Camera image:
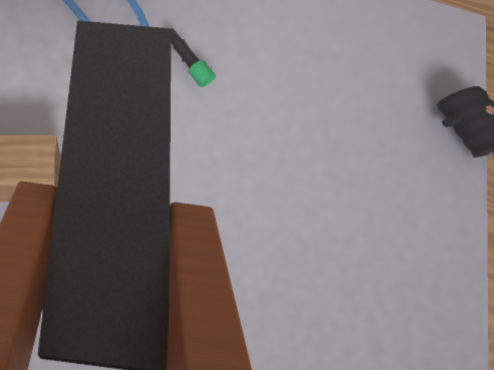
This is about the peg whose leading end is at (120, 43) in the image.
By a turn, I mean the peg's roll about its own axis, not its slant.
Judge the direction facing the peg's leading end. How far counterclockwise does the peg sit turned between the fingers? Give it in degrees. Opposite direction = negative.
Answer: 2
